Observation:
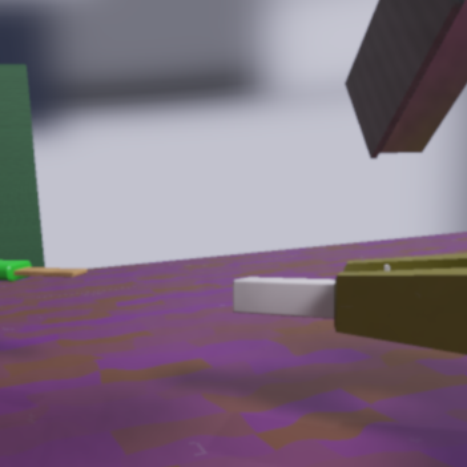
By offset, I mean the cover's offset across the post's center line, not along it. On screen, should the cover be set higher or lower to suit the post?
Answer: higher
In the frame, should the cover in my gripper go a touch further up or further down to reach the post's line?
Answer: up
